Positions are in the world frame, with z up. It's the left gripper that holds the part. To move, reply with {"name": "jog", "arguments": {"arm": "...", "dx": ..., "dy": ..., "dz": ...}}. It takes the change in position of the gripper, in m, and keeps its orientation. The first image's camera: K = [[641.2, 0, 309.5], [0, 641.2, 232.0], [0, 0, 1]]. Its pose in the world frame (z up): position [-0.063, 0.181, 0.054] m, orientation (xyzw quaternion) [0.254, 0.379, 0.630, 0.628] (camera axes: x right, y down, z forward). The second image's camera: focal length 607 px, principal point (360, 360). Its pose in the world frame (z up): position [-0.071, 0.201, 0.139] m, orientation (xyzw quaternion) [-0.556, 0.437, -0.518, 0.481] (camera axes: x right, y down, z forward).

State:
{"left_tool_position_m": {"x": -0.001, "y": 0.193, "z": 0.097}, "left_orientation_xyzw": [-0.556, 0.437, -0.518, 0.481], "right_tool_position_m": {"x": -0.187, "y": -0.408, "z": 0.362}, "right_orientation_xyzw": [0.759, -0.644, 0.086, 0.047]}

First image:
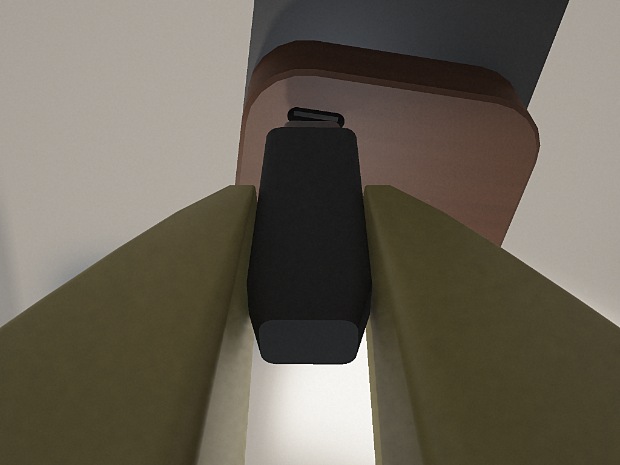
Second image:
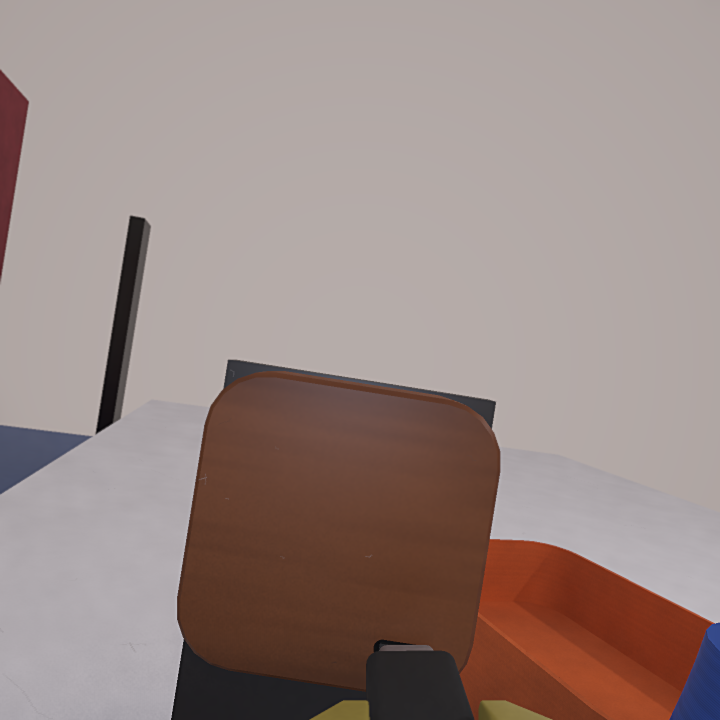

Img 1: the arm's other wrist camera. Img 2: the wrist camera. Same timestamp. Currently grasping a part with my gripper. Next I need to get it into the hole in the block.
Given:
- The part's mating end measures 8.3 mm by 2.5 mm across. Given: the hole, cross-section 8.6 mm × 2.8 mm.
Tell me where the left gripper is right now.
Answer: {"x": -0.001, "y": 0.193, "z": 0.097}
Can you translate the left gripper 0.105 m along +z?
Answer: {"name": "jog", "arguments": {"arm": "left", "dx": 0.000, "dy": 0.000, "dz": 0.105}}
